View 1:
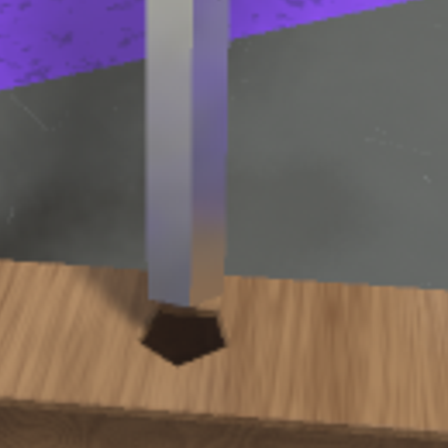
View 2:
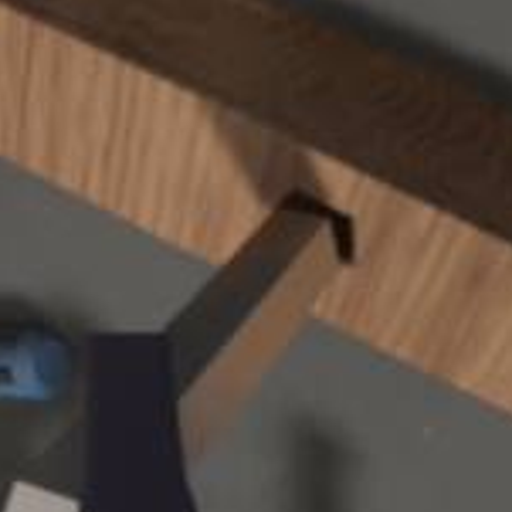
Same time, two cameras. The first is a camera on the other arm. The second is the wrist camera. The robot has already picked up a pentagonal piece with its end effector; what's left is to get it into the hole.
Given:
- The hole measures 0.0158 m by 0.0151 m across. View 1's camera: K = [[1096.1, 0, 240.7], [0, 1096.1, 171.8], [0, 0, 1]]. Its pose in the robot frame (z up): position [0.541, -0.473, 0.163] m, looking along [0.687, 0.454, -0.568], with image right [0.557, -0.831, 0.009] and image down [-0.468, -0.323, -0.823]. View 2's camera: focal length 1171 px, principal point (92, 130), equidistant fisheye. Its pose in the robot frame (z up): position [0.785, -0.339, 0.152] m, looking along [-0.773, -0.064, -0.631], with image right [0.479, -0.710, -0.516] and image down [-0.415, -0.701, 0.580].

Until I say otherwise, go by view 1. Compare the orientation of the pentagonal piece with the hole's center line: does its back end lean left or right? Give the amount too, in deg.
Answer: right, 2°
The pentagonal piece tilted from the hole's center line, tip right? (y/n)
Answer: no
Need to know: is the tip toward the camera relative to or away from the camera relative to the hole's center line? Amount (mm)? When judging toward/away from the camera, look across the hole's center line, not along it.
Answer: away, 3.1 mm
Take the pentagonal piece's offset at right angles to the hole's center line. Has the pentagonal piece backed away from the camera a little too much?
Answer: Yes
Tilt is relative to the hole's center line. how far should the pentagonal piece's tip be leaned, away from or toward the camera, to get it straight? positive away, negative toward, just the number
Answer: +18°
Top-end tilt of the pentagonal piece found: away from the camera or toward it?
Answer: The top end is tilted 18° away from the camera.
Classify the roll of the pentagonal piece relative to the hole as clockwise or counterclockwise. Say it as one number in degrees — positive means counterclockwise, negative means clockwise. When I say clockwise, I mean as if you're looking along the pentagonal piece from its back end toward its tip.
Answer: +16
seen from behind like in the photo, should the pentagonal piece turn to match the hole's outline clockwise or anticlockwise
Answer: clockwise
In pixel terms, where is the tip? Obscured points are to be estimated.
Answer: (184, 291)
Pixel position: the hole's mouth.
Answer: (183, 331)
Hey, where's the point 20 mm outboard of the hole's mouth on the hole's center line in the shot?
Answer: (180, 242)
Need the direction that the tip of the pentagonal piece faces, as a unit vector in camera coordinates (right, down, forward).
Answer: [-0.02, 0.96, 0.28]
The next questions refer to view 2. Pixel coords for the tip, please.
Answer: (299, 247)
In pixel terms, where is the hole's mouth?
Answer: (312, 233)
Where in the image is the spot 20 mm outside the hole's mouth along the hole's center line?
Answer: (257, 319)
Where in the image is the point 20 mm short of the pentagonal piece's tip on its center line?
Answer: (250, 306)
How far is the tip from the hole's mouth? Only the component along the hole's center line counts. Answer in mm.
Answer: 6.5 mm
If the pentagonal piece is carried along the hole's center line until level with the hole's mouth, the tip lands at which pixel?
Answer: (316, 220)
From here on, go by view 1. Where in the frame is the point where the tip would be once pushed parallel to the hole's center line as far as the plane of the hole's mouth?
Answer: (185, 319)
